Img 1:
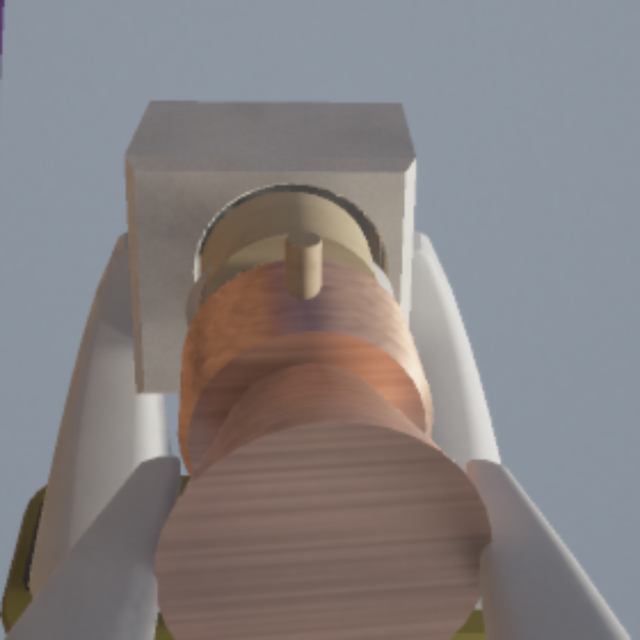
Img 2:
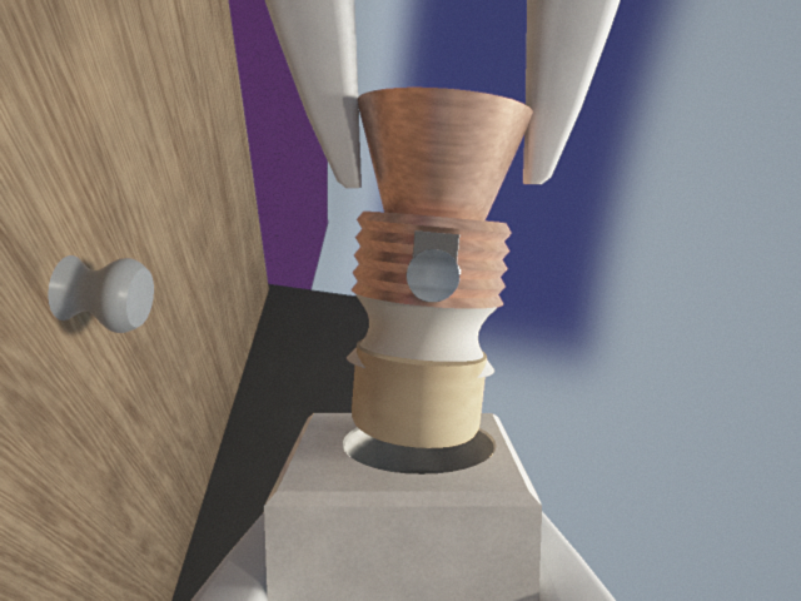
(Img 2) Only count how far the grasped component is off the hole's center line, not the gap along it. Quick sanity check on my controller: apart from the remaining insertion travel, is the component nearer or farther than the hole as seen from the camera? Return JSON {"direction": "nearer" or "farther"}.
{"direction": "farther"}

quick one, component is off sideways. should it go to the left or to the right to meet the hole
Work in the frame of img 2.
to the right

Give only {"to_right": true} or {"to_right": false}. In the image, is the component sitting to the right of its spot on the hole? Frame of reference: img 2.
{"to_right": false}

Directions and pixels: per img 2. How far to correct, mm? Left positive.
-1.0 mm

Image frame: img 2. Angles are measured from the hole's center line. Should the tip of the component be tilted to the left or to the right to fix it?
The tip should be tilted to the right.
